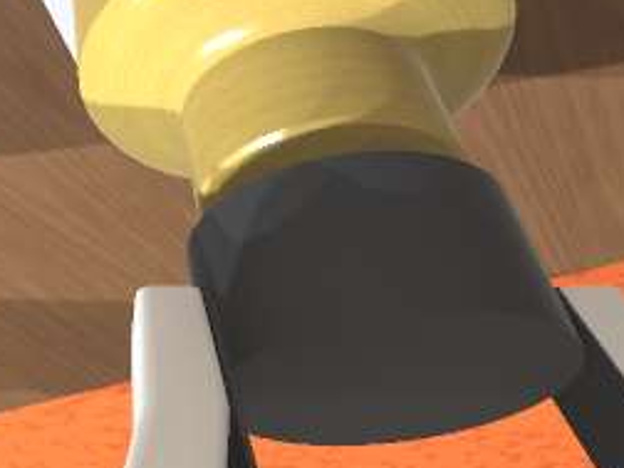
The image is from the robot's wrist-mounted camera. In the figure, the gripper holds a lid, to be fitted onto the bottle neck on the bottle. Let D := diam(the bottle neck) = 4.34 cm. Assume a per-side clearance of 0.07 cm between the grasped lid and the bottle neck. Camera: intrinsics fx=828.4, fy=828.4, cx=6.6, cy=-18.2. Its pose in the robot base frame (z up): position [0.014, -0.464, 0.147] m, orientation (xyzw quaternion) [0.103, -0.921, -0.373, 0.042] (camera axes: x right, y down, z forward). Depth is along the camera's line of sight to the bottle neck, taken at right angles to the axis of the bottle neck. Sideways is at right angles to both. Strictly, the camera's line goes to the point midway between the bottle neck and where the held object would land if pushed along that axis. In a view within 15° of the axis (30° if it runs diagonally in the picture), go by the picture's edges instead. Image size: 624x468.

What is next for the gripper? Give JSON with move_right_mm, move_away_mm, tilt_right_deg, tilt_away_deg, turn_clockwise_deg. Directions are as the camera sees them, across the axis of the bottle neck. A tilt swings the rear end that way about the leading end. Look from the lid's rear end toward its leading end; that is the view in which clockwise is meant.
{"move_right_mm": 0.2, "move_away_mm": 0.2, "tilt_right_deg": 0, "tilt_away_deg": 0, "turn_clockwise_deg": 0}
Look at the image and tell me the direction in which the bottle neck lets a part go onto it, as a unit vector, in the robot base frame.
[0.00, 0.00, -1.00]
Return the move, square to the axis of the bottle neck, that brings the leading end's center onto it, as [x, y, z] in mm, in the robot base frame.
[-0.3, 0.1, 0.0]
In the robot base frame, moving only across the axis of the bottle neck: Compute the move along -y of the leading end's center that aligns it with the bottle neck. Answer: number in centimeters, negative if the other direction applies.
0.0
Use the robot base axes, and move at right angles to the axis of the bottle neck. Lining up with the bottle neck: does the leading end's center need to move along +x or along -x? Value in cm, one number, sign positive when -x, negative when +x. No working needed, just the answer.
0.0
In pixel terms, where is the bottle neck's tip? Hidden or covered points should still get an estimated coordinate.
(330, 199)
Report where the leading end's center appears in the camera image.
(341, 237)
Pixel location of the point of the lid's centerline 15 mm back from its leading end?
(372, 332)
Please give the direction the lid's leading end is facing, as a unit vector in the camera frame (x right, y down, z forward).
[-0.01, -0.70, 0.72]
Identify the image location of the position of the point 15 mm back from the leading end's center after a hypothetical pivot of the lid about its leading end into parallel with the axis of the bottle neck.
(371, 332)
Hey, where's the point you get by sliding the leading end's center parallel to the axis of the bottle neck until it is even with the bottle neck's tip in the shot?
(329, 198)
